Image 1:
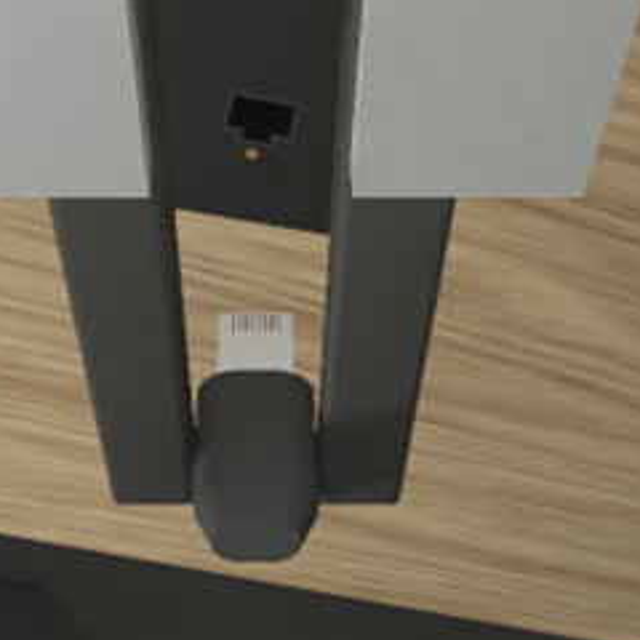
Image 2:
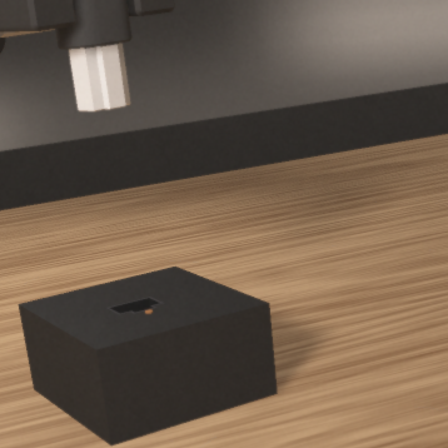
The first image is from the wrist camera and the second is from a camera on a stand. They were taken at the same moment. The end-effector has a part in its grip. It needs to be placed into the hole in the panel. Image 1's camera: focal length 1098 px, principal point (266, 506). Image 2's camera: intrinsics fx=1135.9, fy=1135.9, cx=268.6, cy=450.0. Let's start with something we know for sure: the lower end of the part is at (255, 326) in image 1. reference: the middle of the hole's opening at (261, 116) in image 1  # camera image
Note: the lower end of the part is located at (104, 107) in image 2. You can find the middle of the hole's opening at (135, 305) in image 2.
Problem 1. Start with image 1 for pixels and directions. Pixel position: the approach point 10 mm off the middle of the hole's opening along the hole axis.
(261, 152)

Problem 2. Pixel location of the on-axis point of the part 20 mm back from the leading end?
(255, 423)

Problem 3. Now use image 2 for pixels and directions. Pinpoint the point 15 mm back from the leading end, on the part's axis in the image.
(95, 45)

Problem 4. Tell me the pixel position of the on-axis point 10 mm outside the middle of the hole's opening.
(130, 269)

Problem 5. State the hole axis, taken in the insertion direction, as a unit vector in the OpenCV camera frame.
[0.08, 0.91, 0.41]

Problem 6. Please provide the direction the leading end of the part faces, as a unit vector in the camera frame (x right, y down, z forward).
[0.10, 0.91, 0.39]

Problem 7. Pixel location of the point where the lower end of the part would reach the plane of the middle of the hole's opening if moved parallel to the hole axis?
(132, 306)

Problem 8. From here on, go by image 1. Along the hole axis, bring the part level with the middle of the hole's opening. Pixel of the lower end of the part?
(256, 116)

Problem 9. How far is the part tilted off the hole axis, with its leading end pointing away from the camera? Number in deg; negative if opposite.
1

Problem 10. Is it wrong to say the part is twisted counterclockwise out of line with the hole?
No

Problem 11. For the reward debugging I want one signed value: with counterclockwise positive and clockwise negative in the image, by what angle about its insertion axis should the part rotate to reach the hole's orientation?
-13°
